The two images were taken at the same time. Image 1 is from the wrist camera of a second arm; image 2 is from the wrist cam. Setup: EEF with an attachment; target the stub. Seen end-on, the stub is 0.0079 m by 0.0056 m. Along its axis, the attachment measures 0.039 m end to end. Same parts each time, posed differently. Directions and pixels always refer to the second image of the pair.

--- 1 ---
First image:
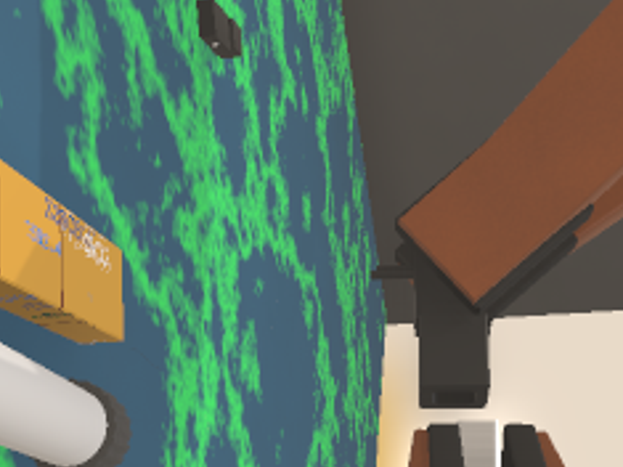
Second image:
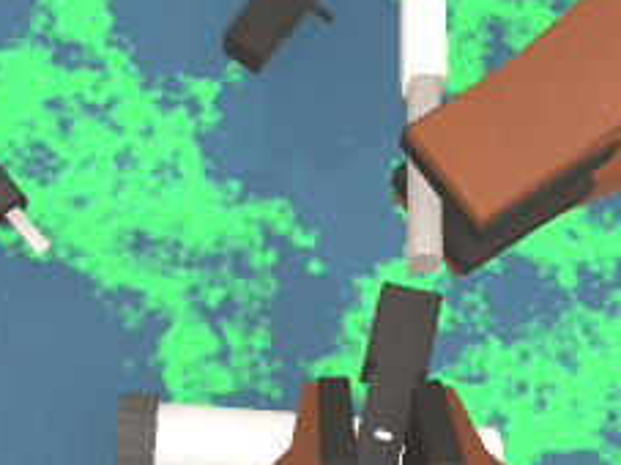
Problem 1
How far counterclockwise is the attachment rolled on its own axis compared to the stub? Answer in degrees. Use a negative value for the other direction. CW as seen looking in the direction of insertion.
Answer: -1
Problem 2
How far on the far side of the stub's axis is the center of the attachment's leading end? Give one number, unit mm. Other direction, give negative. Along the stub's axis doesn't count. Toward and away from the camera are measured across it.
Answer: 3.9
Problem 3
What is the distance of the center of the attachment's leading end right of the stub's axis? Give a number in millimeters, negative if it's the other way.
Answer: -3.1
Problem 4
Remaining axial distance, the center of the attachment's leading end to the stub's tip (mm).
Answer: 5.5 mm

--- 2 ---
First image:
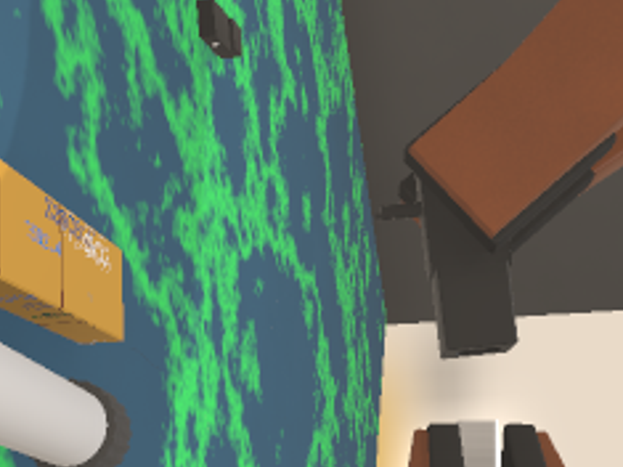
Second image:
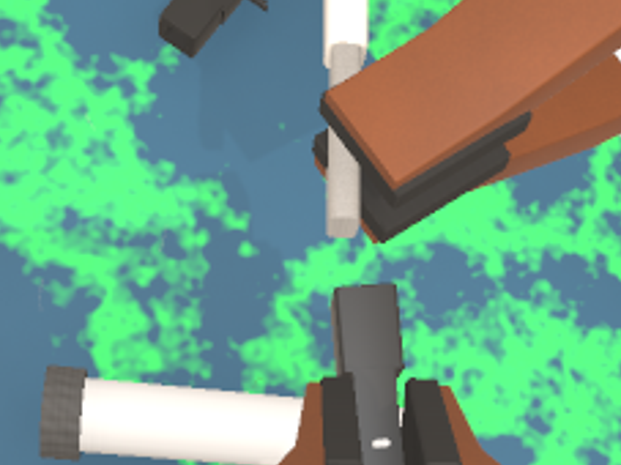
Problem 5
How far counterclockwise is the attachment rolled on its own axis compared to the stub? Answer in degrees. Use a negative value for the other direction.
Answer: 3
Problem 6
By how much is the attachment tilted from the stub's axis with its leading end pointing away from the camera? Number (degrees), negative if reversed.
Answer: -8
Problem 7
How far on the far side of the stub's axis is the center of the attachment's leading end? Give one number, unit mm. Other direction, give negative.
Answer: 0.5
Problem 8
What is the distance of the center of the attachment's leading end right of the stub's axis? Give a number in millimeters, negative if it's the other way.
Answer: 3.6
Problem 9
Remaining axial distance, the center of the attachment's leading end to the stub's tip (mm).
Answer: 13.0 mm

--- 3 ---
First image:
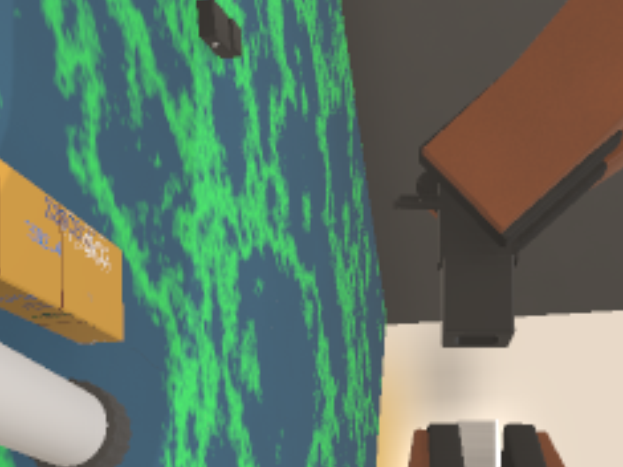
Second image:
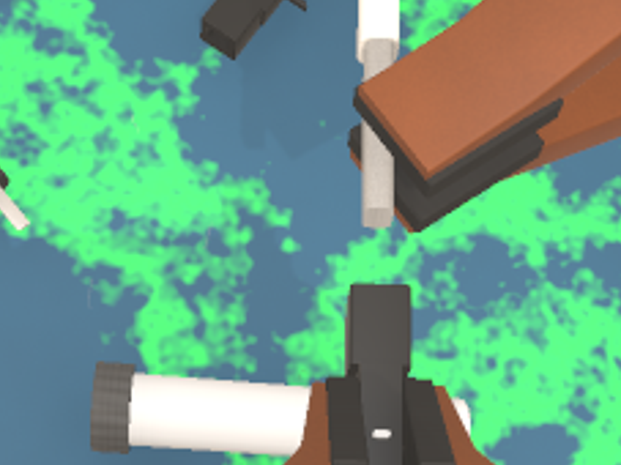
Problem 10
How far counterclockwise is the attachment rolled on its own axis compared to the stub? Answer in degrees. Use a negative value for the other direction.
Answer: 0
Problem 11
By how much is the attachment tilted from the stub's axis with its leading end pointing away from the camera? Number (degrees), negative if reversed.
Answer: 0
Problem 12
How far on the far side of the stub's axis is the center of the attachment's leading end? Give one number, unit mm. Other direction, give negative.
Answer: 0.0
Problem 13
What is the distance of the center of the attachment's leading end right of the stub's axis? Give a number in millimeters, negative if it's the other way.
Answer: 0.0
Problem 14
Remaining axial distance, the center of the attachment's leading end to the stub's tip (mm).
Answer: 16.2 mm

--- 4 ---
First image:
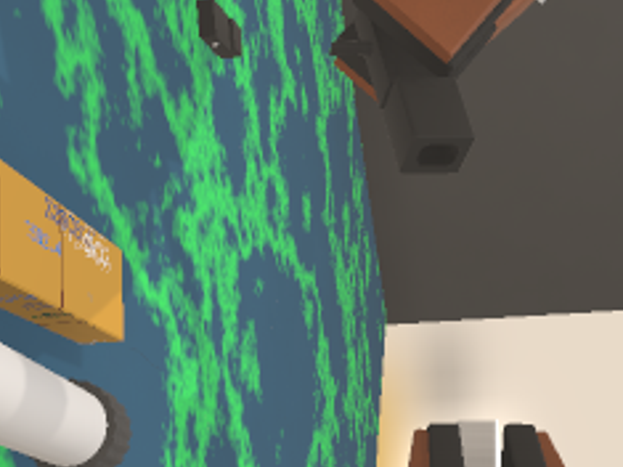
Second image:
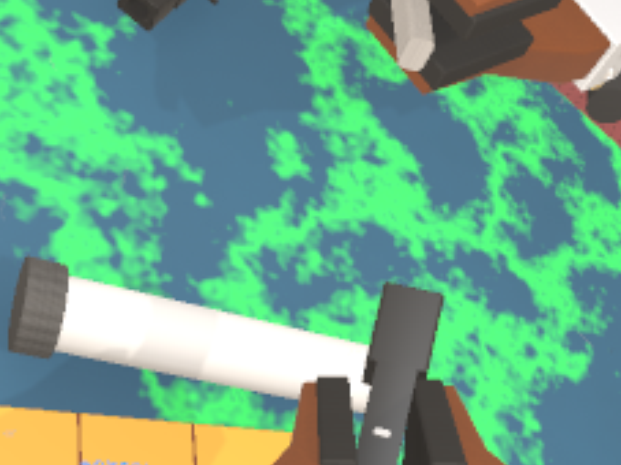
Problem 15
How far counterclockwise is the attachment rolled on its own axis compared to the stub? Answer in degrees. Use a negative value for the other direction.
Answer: 18
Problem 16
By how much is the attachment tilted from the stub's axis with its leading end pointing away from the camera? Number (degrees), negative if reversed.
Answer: -7
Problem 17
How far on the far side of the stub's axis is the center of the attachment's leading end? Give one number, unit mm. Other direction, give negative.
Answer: 5.2
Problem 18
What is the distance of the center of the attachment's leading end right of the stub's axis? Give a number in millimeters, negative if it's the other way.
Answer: -6.4
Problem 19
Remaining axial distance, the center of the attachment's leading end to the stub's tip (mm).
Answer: 55.0 mm
